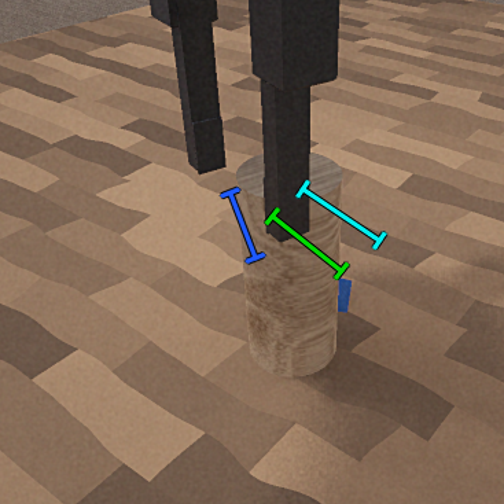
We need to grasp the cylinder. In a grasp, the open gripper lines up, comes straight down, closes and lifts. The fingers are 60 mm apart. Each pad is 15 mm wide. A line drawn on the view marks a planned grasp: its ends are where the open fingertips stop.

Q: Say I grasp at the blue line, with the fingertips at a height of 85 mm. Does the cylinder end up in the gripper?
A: No
